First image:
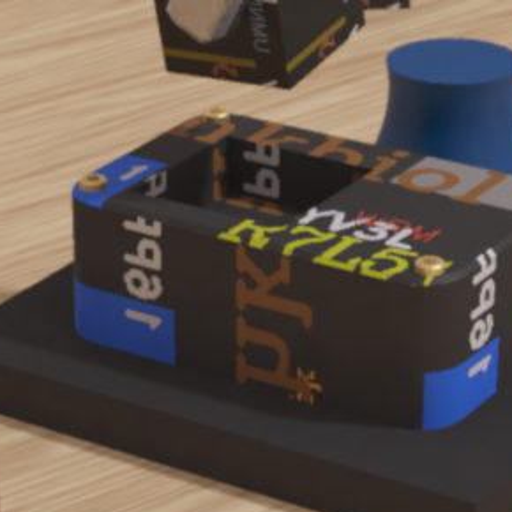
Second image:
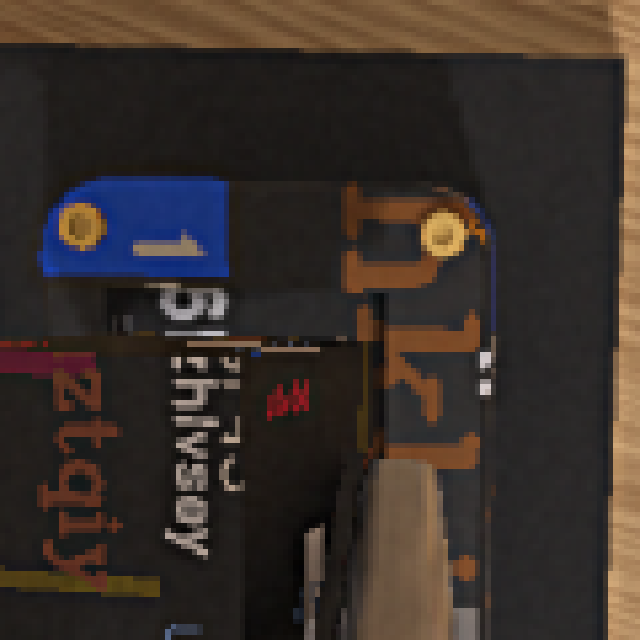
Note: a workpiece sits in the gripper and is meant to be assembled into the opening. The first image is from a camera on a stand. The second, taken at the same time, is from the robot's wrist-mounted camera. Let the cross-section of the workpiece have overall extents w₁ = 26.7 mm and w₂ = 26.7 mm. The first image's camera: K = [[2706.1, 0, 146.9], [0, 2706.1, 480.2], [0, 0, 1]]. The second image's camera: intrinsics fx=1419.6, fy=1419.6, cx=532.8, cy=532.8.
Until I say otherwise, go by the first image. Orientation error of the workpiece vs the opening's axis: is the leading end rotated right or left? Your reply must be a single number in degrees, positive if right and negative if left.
8
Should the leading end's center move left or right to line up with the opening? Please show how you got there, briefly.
Leading end at [266, 49], opening at [253, 180]
Gap along the axis ≈ 24.0 mm
Pushed straight in, it lands at [265, 172]
Its miss has a component of 12.4 px right
Scale that way ≈ 5.39 px/mm
Offset = 12.4 / 5.39 = 2.3 mm
=> Left
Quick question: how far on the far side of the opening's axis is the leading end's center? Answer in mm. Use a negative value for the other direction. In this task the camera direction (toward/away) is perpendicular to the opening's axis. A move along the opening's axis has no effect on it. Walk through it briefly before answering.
The first image: leading end at [266, 49], opening at [253, 180]
The second image: leading end at [248, 467], opening at [248, 429]
Let g be the gap along the axis, d the offset away from the first image's camera, and s the offset to the right in the first image
s ≈ 2.3 mm
In the first image it looks 23.7 mm out along the axis: 0.93 g + 0.37 d = 23.7
In the second image it looks 2.6 mm out along the axis: 0.25 g - 0.96 d + 0.15 s = 2.6
Solving: g = 23.9 mm, d = 3.9 mm
=> 3.9
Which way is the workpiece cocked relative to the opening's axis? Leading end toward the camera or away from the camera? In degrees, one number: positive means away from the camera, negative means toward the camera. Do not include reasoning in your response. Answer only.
6
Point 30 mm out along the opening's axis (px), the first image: [253, 24]
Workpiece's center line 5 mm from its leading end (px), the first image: [262, 24]
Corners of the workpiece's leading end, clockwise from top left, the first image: [166, 72], [243, 9], [365, 25], [290, 91]
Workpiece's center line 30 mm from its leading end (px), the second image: [119, 511]
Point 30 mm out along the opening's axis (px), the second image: [191, 479]
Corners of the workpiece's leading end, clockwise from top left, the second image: [123, 331], [375, 340], [373, 601], [129, 586]
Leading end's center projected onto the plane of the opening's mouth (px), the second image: [286, 428]
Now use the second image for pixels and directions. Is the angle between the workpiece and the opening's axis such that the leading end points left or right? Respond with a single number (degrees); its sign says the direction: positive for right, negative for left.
10
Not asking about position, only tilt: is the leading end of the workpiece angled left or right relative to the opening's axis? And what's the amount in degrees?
Right, 10 degrees
